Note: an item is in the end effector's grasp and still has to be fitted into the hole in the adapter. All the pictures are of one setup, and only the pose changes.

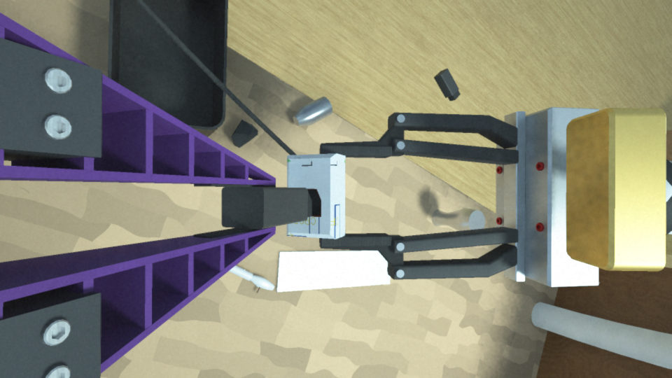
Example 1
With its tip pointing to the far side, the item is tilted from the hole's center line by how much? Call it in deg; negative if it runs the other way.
0
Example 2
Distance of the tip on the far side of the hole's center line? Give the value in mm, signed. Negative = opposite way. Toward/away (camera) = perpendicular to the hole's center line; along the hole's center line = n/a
0.0
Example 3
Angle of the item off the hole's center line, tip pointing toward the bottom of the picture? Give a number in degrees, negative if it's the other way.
0
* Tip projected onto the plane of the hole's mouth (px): (306,202)
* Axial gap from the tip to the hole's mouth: 9.2 mm

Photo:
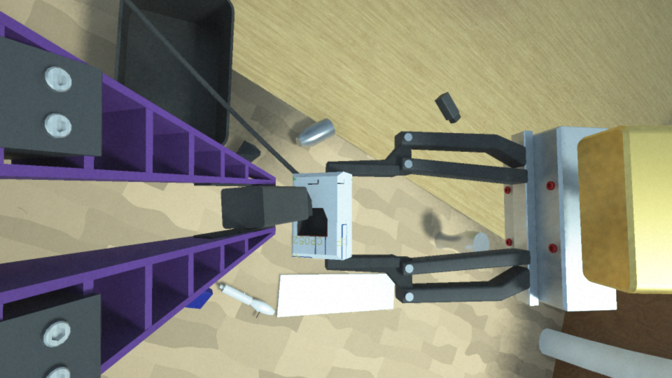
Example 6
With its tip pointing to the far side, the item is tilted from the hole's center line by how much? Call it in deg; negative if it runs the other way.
0
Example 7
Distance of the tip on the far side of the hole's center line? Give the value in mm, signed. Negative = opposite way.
5.0
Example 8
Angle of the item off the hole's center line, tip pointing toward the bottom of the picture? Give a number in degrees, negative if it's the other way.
-4
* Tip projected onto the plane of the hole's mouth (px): (303,203)
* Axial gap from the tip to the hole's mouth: 6.2 mm

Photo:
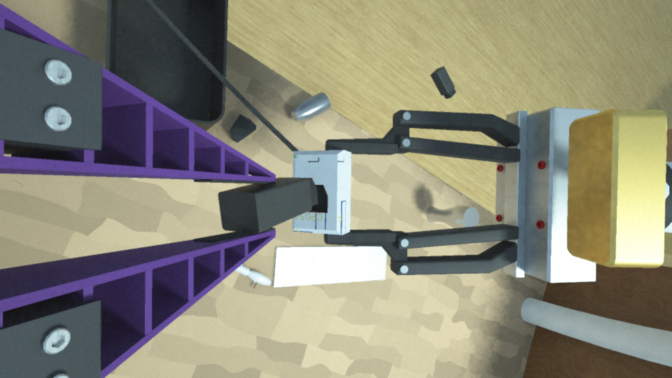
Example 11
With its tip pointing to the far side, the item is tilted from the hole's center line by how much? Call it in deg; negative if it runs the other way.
-10
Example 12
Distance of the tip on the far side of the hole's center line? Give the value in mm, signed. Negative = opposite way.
-0.7
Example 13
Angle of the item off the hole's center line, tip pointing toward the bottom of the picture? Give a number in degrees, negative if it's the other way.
-10
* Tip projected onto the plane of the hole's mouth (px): (313,190)
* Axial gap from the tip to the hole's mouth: 11.9 mm

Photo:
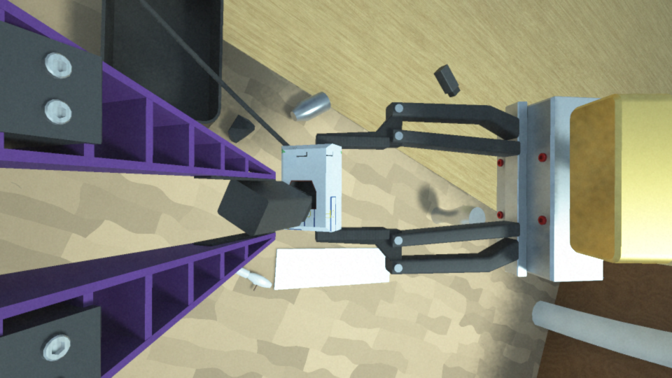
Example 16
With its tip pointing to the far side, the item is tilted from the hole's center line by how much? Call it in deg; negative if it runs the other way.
0
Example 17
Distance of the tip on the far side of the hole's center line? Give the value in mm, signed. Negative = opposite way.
0.3
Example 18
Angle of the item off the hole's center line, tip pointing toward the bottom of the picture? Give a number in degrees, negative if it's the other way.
0
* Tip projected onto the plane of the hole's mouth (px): (301,202)
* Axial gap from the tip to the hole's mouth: 3.1 mm
